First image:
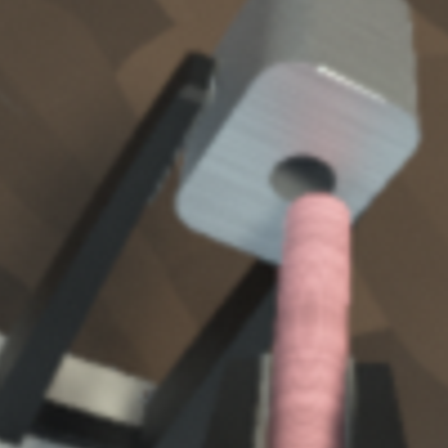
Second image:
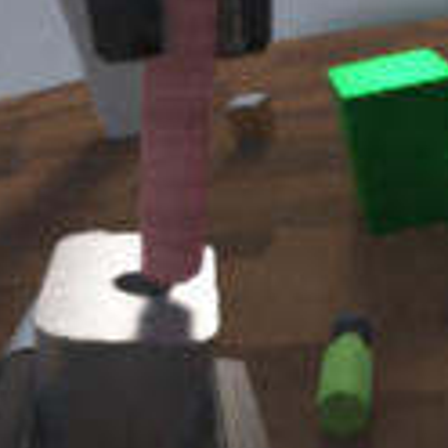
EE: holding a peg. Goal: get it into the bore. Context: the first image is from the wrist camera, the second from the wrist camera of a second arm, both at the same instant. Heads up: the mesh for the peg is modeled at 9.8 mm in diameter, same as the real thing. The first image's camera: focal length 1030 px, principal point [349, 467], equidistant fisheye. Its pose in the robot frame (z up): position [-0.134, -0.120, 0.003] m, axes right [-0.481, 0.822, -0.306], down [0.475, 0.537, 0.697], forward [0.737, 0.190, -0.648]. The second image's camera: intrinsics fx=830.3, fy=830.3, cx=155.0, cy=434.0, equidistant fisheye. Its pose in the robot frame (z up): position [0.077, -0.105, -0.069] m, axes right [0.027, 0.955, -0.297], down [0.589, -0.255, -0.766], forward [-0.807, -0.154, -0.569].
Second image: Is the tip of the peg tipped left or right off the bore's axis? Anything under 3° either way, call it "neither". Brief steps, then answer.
Tip at [171, 278]
30 mm back along its center line: [177, 80]
If it were straight, that would be at [184, 82]
The difference has a component of 6.1 px left
At about 7.37 px/mm, that's 6.1 / 7.37 = 0.8 mm
Its rear end leans asin(0.8 / 30) = 2° that way, so its tip points right
=> neither
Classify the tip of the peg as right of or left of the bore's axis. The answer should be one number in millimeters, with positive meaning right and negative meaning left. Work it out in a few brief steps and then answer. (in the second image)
Tip at [171, 278], bore at [143, 283]
Gap along the axis ≈ 2.3 mm
Pushed straight in, it lands at [170, 291]
Its miss has a component of 27.7 px right
Scale that way ≈ 6.55 px/mm
Offset = 27.7 / 6.55 = 4.2 mm
=> 4.2
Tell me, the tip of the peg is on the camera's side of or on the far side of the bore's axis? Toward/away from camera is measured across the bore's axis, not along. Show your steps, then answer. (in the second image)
The second image: tip at [171, 278], bore at [143, 283]
The first image: tip at [318, 211], bore at [303, 180]
Let g be the gap along the axis, d the offset away from the second image's camera, and s the offset to the right in the second image
s ≈ 4.2 mm
In the second image it looks 1.0 mm out along the axis: 0.9 g + 0.43 d - 0.01 s = 1.0
In the first image it looks 4.7 mm out along the axis: 0.66 g - 0.67 d + 0.35 s = 4.7
Solving: g = 2.4 mm, d = -2.5 mm
=> Camera's side
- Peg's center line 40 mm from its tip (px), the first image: [307, 418]
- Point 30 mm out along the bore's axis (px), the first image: [295, 329]
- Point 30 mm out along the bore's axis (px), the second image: [152, 92]
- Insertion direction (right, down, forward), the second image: [-0.05, 0.81, 0.59]
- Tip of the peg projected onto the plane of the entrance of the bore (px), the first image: [318, 201]
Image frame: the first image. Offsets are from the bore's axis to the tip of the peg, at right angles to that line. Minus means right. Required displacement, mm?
2.5 mm
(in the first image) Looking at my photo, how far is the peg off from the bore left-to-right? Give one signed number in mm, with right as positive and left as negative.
+2.5 mm
